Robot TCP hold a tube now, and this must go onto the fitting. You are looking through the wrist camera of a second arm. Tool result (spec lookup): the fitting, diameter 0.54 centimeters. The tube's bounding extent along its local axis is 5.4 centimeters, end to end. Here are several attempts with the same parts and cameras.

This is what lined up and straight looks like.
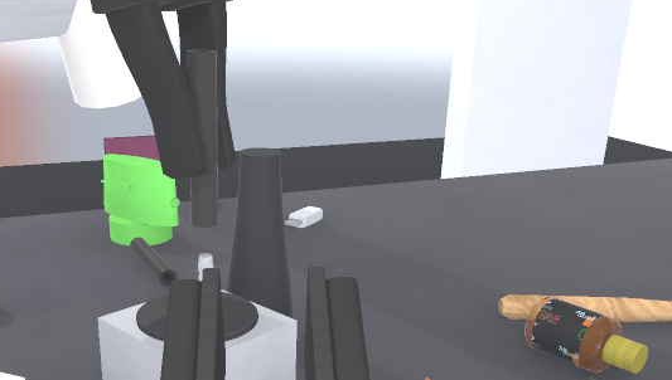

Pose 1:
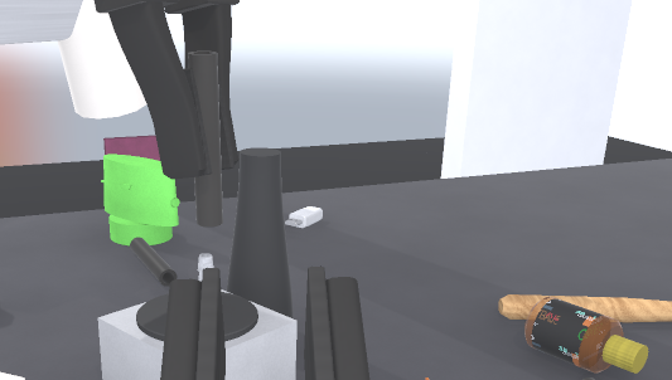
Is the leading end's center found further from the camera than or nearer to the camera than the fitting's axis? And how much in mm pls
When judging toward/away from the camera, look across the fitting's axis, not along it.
2.3 mm further
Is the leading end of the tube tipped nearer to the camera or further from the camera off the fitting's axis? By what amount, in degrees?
2.4° further
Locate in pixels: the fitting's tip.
(205, 255)

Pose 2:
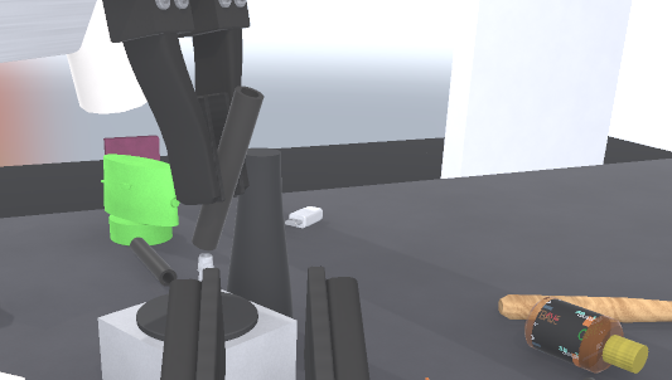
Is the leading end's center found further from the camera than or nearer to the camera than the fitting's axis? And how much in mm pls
1.4 mm further
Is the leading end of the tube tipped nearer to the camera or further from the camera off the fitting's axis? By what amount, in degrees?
13.5° further
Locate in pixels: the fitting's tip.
(205, 255)

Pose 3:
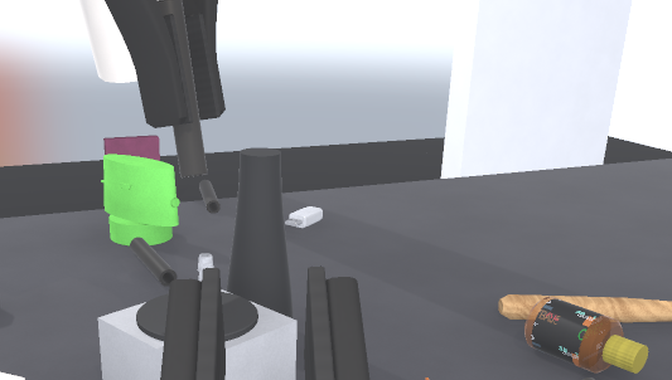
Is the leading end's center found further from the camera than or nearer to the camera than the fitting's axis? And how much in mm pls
1.9 mm further
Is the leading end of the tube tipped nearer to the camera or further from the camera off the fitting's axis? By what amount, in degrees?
15.5° nearer
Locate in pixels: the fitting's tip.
(205, 255)

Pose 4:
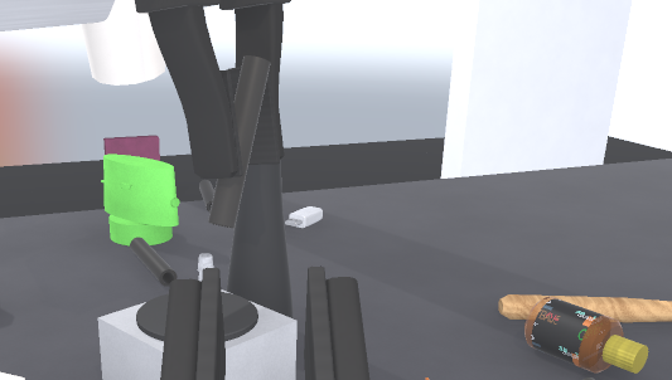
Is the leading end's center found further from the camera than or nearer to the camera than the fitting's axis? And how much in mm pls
4.4 mm nearer
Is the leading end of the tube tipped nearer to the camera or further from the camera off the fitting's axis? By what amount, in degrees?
19.1° nearer
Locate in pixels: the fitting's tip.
(205, 255)

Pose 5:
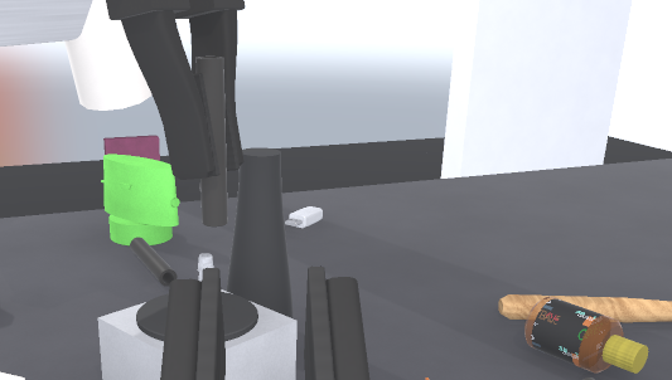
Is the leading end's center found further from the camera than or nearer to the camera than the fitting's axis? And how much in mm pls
9.3 mm further
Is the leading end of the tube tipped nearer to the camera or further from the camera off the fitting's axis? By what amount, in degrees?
0.3° further
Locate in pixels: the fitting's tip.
(205, 255)

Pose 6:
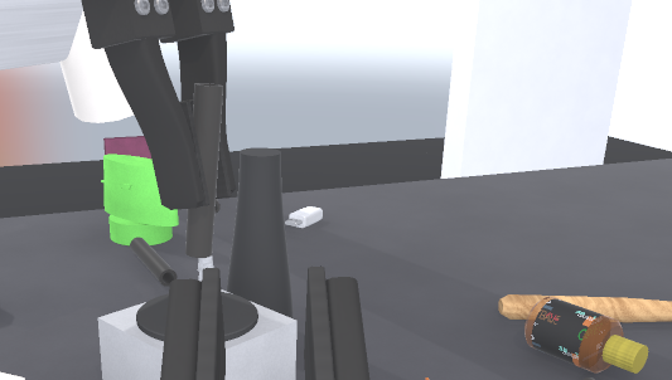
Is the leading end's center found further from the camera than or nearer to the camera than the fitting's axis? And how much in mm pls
2.9 mm nearer
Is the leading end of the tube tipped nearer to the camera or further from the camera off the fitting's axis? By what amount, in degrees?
1.4° nearer
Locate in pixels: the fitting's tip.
(205, 255)

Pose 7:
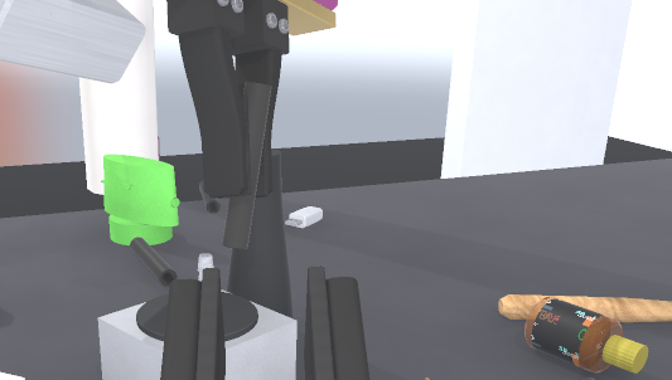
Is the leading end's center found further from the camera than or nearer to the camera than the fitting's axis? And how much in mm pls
4.7 mm further
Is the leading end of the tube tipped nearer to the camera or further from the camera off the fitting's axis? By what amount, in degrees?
12.1° nearer
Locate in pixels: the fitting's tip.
(205, 255)
